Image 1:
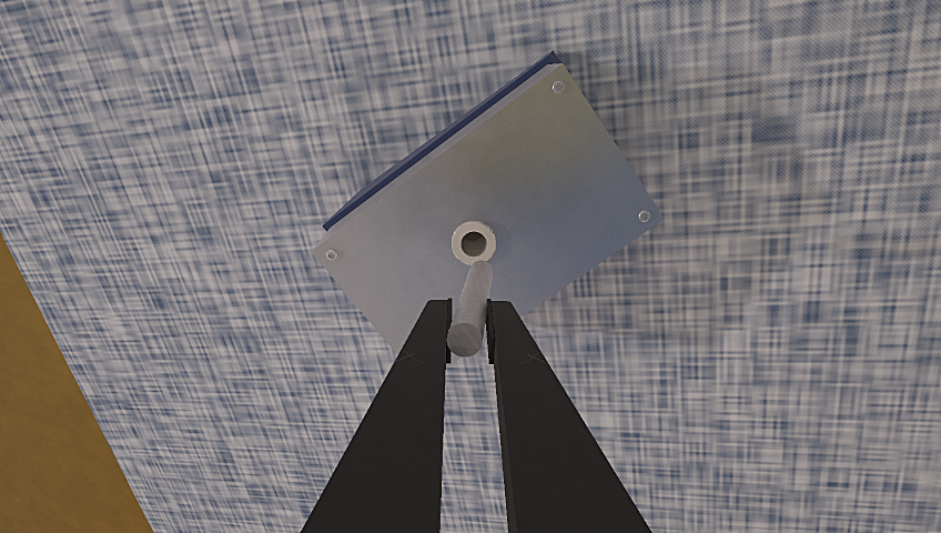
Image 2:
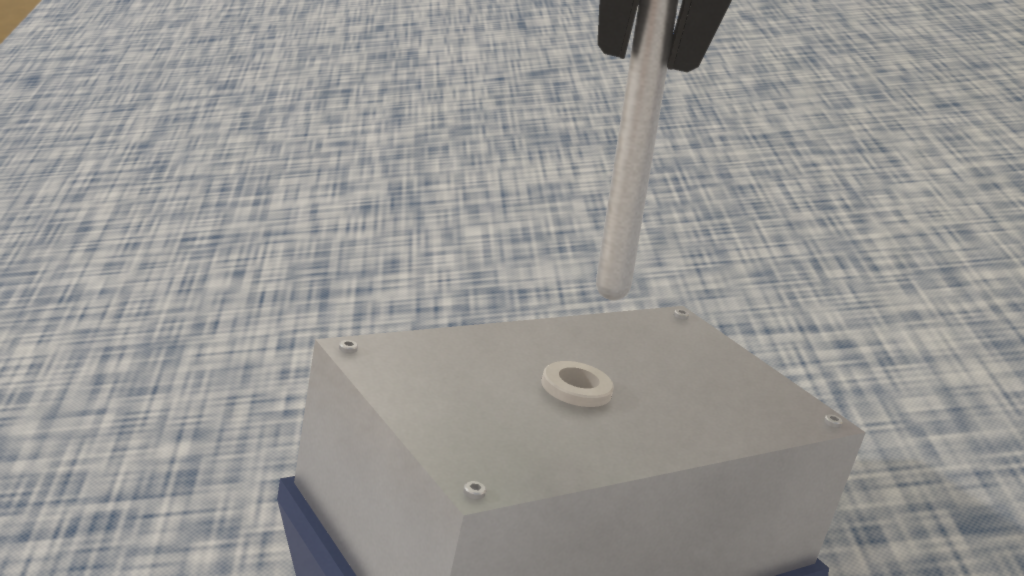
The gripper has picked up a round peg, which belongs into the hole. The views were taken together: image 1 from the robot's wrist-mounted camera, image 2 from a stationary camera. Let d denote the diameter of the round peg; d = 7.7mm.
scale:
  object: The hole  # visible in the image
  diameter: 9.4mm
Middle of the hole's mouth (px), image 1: (473, 244)
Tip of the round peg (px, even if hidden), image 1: (481, 269)
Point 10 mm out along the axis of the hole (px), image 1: (474, 251)
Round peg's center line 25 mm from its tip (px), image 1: (477, 286)
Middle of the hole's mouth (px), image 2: (579, 377)
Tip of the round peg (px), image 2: (611, 299)
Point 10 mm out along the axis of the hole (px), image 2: (589, 338)
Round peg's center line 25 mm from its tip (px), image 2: (629, 185)
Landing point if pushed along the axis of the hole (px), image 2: (588, 385)
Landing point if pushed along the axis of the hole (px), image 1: (479, 252)

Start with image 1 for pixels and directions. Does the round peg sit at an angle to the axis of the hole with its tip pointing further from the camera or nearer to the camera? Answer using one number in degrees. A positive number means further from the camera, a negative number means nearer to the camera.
6

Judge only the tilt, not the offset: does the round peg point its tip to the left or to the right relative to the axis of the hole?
Right

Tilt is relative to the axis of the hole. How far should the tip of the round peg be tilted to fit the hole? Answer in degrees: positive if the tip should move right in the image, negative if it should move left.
-4°

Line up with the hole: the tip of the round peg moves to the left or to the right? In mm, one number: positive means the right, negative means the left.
-1.7

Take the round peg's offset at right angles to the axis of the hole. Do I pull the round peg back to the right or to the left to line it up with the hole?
left

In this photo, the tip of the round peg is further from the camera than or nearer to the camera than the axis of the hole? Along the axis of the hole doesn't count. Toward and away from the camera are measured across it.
Further
